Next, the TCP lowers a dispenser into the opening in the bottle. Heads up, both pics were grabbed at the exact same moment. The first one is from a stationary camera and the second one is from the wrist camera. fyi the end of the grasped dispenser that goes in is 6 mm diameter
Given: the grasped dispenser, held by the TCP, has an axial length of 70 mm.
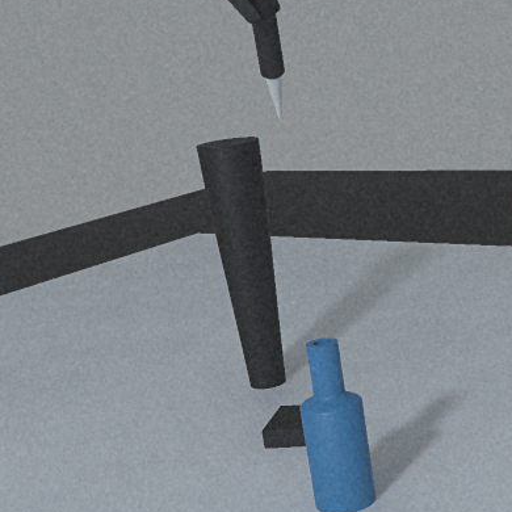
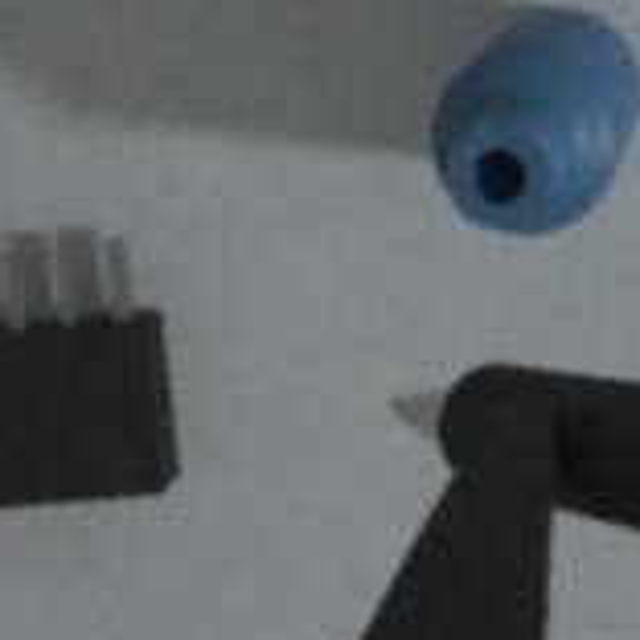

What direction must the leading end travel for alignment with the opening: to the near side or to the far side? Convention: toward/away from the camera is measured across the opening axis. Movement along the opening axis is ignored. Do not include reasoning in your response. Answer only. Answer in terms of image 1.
far side
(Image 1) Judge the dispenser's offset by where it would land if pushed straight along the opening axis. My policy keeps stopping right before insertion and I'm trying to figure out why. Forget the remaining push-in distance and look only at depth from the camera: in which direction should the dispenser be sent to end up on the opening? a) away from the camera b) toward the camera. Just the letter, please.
a
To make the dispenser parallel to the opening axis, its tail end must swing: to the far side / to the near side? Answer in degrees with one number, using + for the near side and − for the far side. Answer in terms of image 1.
-33
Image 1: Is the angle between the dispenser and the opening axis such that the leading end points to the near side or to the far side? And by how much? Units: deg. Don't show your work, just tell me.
far side, 33°
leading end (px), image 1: [280, 119]
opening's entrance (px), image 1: [321, 342]
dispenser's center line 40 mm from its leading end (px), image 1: [264, 23]
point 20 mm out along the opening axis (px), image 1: [314, 292]
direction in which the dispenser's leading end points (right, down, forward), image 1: [0.04, 0.60, 0.80]
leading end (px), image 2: [393, 405]
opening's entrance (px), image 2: [498, 177]
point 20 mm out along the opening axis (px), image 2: [473, 212]
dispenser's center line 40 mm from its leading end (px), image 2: [612, 449]
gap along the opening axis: 86.1 mm
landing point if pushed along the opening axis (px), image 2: [528, 189]
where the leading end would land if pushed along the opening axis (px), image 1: [315, 345]
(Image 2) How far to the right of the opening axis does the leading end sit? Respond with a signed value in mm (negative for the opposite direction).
3.6
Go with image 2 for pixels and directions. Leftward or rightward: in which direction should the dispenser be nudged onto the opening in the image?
Leftward
